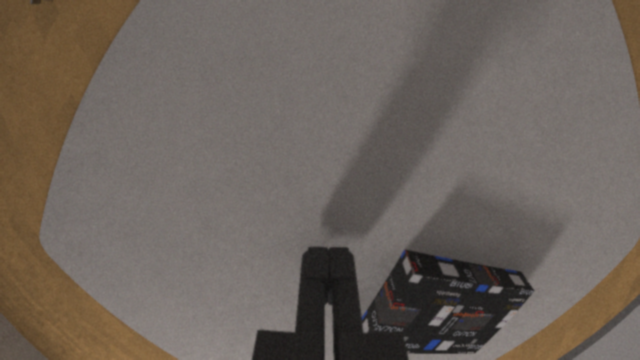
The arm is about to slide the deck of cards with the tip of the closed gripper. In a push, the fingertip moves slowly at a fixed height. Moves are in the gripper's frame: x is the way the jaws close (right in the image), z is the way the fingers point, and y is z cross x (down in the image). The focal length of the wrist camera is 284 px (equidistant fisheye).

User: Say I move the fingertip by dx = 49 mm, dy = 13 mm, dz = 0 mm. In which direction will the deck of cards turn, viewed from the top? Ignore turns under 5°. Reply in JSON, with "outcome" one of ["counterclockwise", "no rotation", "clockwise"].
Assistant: {"outcome": "clockwise"}

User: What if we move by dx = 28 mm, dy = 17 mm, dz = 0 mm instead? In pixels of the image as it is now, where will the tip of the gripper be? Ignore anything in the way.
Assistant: (382, 286)

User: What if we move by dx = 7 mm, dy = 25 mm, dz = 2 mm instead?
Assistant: (340, 294)

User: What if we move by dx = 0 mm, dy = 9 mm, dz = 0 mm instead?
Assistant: (327, 275)
